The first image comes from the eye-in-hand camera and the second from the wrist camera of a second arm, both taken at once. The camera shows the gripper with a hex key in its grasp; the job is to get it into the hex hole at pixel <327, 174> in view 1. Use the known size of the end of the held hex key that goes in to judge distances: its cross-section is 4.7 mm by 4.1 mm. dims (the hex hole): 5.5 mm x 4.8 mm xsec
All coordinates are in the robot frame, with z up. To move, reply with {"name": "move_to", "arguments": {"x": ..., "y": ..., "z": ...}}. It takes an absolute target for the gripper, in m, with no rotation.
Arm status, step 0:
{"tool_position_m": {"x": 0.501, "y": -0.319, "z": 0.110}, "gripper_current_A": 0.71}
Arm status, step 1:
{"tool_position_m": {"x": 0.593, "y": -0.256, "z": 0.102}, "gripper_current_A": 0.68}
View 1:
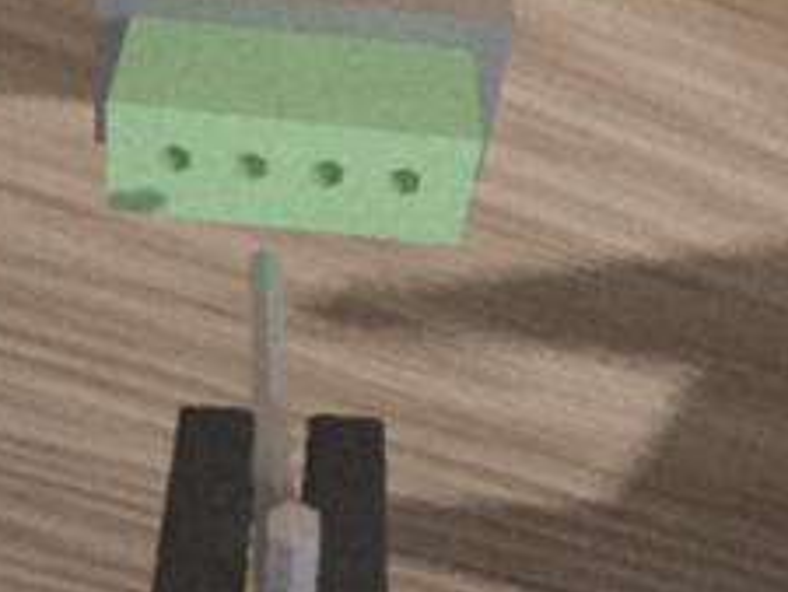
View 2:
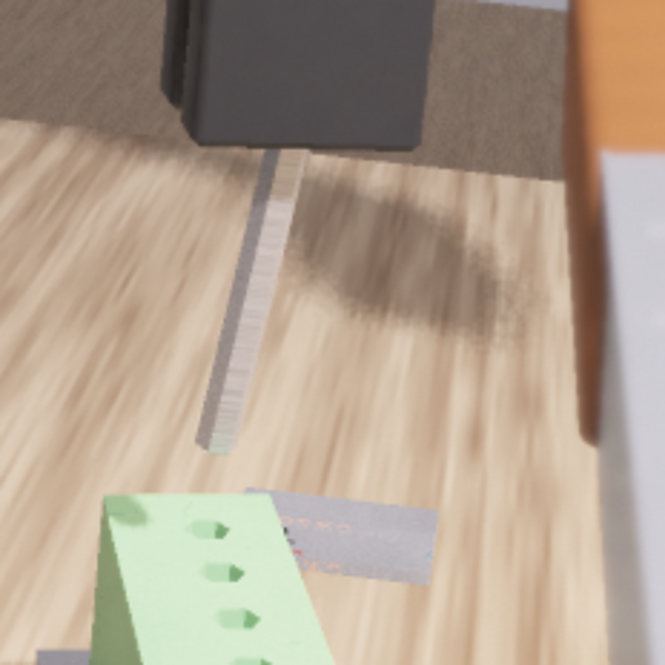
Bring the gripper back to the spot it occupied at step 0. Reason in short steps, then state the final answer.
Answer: Now at {"x": 0.593, "y": -0.256, "z": 0.102}
Move by {"x": -0.092, "y": -0.063, "z": 0.008}
x: 0.593 - 0.092 = 0.501
y: -0.256 - 0.063 = -0.319
z: 0.102 + 0.008 = 0.110
So: {"name": "move_to", "arguments": {"x": 0.501, "y": -0.319, "z": 0.110}}
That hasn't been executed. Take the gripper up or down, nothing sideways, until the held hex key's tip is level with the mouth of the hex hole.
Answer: {"name": "move_to", "arguments": {"x": 0.593, "y": -0.256, "z": 0.086}}
